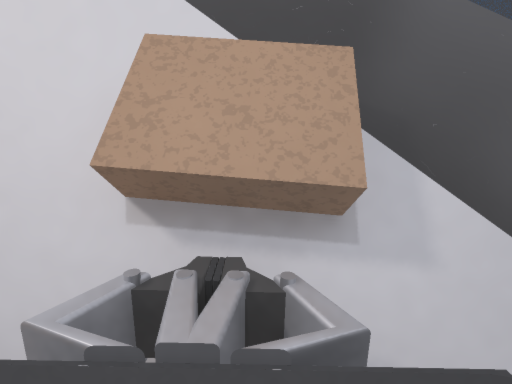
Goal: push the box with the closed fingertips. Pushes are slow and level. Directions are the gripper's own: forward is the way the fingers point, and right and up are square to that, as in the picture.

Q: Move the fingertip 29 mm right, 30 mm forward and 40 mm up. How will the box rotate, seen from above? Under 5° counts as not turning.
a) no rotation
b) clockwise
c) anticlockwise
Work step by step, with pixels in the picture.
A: The push goes from [219, 284] to [292, 168].
In the picture, it goes mostly up.
The center of mass is at [239, 121]. Projected to the push's height, it's at [240, 127].
The push's line passes right of the center of mass.
Pushing up, right of the center of mass, turns it counterclockwise.
Answer: c

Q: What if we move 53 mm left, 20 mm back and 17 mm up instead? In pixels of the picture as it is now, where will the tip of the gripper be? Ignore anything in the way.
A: [14, 266]

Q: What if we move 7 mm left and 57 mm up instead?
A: [197, 122]
